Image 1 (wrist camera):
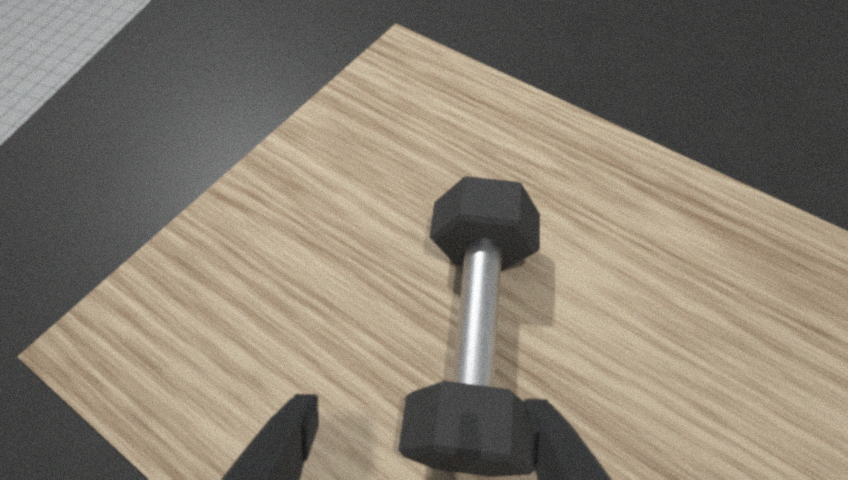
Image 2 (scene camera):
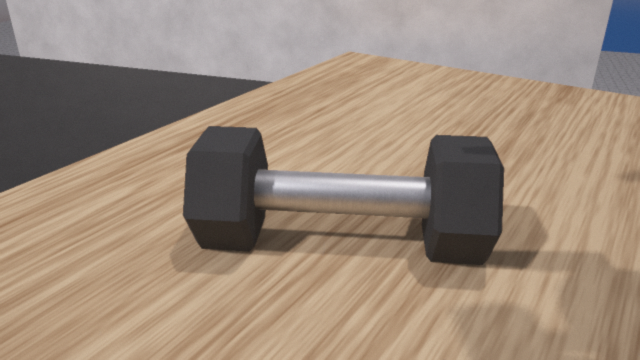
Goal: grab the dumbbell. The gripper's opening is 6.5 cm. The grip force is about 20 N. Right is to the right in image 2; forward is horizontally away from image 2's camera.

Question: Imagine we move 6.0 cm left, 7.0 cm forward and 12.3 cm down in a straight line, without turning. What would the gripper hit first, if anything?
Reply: The dumbbell
